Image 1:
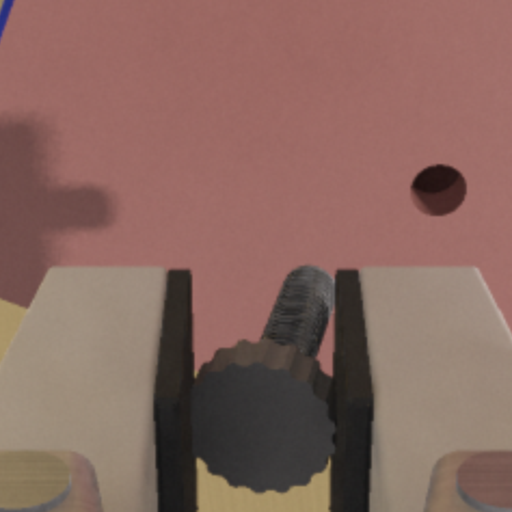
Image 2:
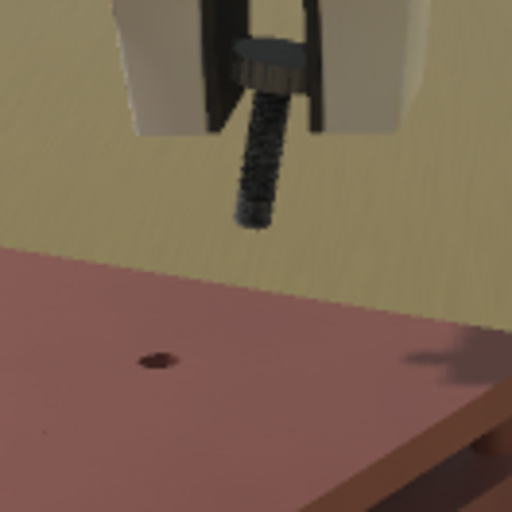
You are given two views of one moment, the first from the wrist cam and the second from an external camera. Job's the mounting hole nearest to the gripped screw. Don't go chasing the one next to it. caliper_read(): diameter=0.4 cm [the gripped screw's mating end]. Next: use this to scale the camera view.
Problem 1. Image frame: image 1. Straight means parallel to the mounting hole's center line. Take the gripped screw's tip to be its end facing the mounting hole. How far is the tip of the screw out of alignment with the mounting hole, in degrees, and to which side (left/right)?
11 degrees, right
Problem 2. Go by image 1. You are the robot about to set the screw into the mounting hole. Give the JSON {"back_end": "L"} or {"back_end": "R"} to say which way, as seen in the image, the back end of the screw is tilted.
{"back_end": "L"}
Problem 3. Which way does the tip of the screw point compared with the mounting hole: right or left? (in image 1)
Right
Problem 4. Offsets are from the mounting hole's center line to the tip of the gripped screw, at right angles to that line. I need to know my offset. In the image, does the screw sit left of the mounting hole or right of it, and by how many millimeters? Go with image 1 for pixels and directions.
Left of it, 10.4 mm
